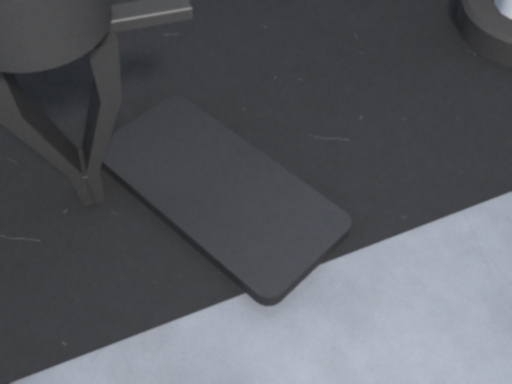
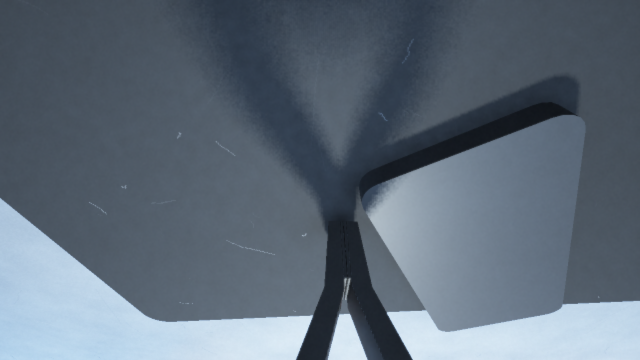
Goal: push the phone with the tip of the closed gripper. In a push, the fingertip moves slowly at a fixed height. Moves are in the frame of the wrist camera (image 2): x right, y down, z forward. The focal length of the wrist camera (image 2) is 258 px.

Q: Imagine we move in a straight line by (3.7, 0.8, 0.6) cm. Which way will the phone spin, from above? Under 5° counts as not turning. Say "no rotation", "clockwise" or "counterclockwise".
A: clockwise

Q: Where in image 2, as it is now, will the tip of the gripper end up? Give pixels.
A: (423, 248)

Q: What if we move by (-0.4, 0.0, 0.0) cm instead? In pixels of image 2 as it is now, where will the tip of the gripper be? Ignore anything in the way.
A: (331, 234)

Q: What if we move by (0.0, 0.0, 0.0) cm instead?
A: (342, 234)
